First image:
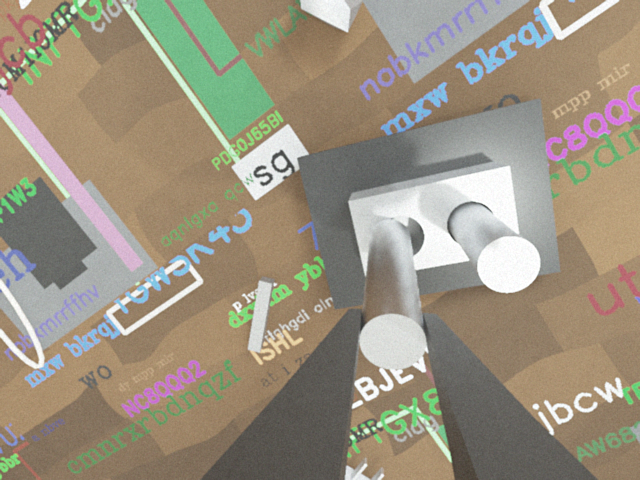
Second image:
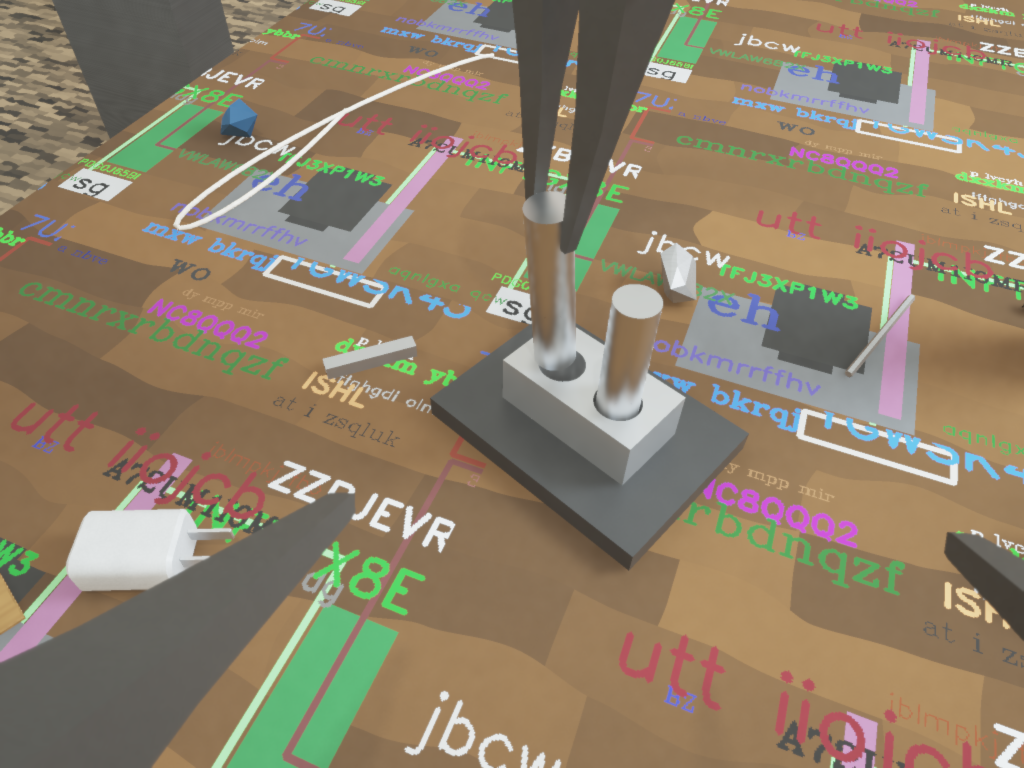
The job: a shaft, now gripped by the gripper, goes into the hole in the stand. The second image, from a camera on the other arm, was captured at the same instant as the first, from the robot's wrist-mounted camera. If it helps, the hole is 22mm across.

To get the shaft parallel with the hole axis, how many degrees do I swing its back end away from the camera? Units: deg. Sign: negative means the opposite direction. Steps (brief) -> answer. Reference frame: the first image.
If it were straight, the shaft would be seen about 15° from end-on
It's seen about 21° from end-on
Its back end leans 21 - 15 = 6° away from the camera, so its leading end points toward the camera
So: -6
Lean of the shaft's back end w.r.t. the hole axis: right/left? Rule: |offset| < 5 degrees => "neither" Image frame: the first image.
neither
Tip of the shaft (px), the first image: [389, 238]
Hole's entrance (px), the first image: [401, 237]
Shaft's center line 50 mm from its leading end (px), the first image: [391, 287]
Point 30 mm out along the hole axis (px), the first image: [405, 256]
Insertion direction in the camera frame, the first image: [0.14, -0.26, 0.96]
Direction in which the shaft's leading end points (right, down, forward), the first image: [0.14, -0.36, 0.92]
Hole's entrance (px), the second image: [562, 363]
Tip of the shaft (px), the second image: [555, 354]
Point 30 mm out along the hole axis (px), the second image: [567, 316]
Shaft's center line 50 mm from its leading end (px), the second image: [551, 275]
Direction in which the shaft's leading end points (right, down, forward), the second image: [0.08, 0.62, 0.78]
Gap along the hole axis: 1.2 mm
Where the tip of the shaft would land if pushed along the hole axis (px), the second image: [554, 356]
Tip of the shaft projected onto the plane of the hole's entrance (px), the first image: [389, 237]
